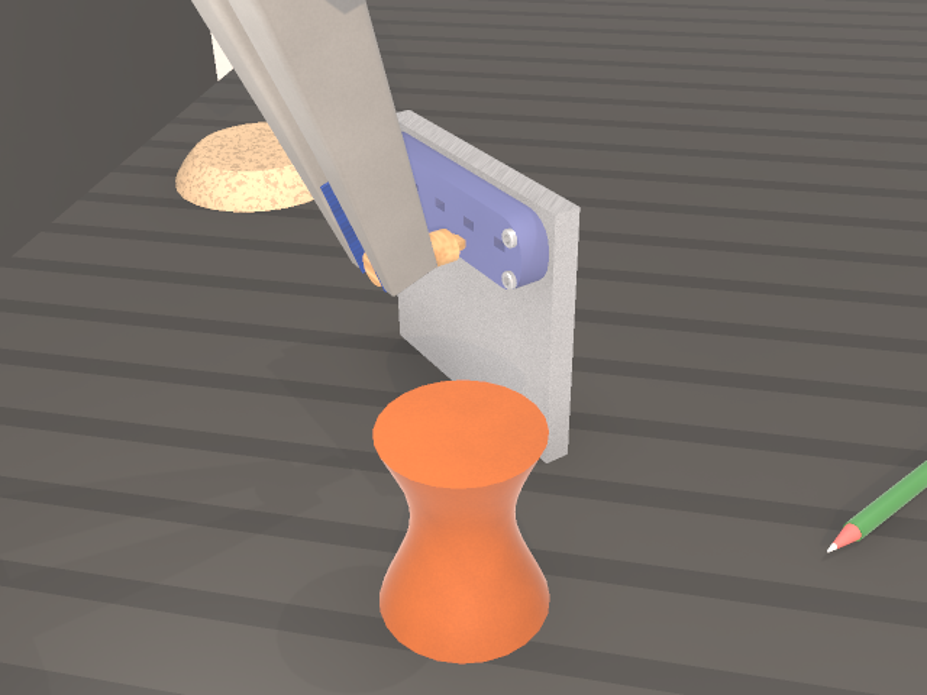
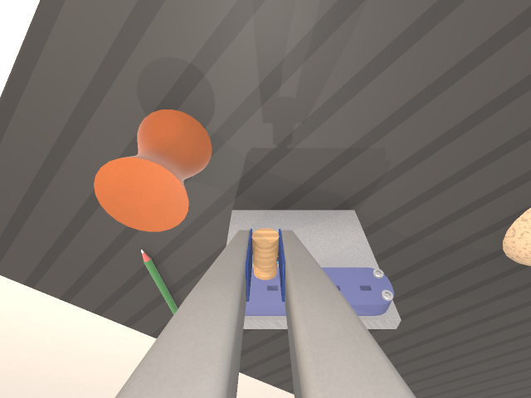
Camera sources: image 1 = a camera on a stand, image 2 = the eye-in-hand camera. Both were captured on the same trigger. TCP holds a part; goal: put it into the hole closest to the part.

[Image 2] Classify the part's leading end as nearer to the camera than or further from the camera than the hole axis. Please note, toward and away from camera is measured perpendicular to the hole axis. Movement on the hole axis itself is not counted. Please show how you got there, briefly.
Image 2: tip at (265, 277), hole at (272, 288)
Image 1: tip at (461, 240), hole at (468, 223)
Let g be the gap along the axis, d the offset away from image 2's camera, and s the offset to the right in image 2
s ≈ -4.3 mm
In image 2 it looks 5.6 mm out along the axis: 0.58 g + 0.81 d + 0.02 s = 5.6
In image 1 it looks 3.9 mm out along the axis: 0.87 g + 0.26 d + 0.41 s = 3.9
Solving: g = 5.6 mm, d = 3.0 mm
Final answer: further
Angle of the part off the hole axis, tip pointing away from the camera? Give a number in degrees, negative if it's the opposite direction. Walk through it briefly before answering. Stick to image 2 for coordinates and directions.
Tip at (265, 277)
30 mm back along its center line: (265, 240)
If it were straight, that would be at (265, 240)
The difference has a component of 0.0 px nearer to the camera
At about 1.38 px/mm, that's 0.0 / 1.38 = 0.0 mm
Its rear end leans asin(0.0 / 30) = 0° that way
Final answer: 0
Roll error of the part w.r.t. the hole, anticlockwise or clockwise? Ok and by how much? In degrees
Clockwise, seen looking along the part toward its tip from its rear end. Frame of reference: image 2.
0 deg
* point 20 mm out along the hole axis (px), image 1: (417, 239)
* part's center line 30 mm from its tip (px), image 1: (383, 265)
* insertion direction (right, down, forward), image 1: [0.84, -0.31, 0.44]
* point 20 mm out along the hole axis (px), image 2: (273, 265)
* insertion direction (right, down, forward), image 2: [0.00, 0.81, 0.59]
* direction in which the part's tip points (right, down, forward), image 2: [0.00, 0.81, 0.59]
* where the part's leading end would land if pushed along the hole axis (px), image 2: (265, 283)
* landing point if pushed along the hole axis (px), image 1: (475, 236)
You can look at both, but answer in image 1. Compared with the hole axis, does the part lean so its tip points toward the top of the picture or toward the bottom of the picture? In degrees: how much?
0 deg
